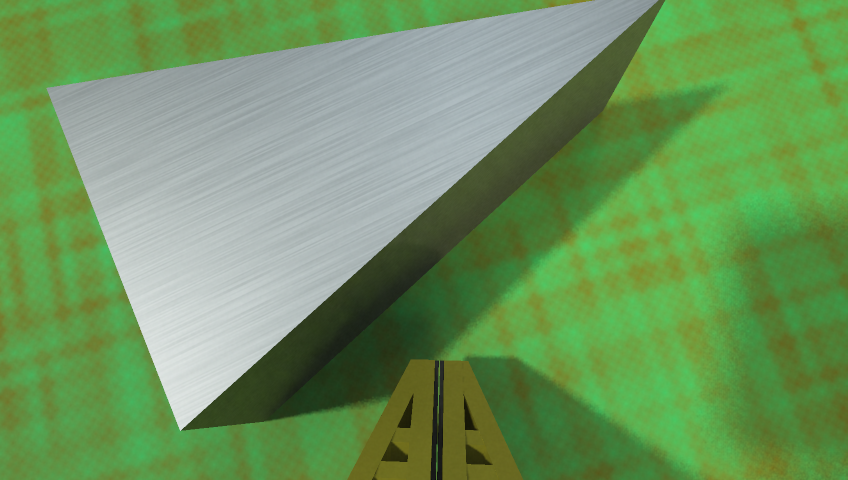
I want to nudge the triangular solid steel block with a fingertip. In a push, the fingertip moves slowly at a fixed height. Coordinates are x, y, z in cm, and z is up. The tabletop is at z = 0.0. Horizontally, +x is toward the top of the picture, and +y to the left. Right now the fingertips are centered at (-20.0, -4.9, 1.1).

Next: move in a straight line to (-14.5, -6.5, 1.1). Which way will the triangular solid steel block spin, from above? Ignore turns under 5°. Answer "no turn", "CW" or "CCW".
CCW
